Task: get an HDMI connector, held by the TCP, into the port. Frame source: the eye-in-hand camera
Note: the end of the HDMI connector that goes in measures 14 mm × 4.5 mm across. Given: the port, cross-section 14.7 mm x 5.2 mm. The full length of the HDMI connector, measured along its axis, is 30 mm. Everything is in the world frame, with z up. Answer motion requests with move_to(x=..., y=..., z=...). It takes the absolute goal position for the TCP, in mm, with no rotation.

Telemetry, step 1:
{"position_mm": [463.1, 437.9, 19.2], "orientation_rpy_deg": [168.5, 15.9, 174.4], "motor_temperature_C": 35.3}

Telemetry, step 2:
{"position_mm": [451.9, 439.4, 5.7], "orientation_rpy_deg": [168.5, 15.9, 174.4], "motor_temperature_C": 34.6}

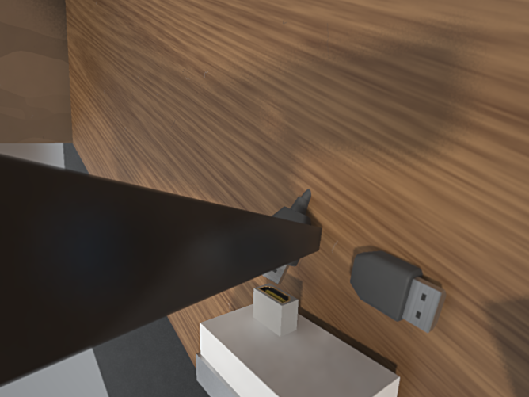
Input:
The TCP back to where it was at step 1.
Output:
move_to(x=463.1, y=437.9, z=19.2)
